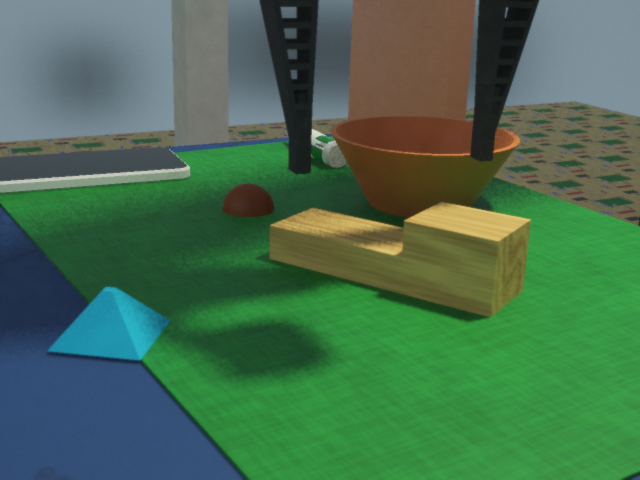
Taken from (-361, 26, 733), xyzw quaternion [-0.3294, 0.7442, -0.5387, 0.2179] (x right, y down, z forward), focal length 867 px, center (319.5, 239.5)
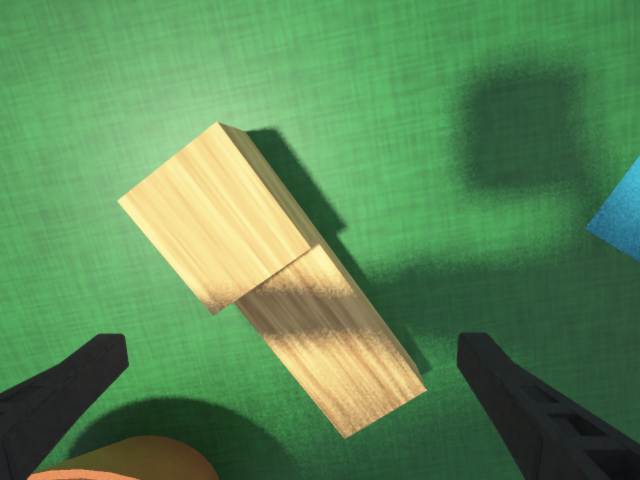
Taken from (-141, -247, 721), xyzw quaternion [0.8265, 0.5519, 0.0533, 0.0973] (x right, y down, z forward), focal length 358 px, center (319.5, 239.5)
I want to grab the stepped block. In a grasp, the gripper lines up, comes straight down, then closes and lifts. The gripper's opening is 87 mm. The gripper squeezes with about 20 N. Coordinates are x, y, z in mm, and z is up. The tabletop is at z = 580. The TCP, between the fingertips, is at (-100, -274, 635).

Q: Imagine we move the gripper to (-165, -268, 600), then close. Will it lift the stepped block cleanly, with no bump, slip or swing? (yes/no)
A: no

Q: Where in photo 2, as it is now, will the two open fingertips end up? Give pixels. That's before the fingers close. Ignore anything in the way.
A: (104, 118) and (371, 114)

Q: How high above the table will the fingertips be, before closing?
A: 20 mm

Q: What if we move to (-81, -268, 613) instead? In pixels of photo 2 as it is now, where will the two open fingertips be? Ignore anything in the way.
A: (206, 354) and (466, 354)

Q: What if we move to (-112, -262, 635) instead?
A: (144, 293) and (486, 291)
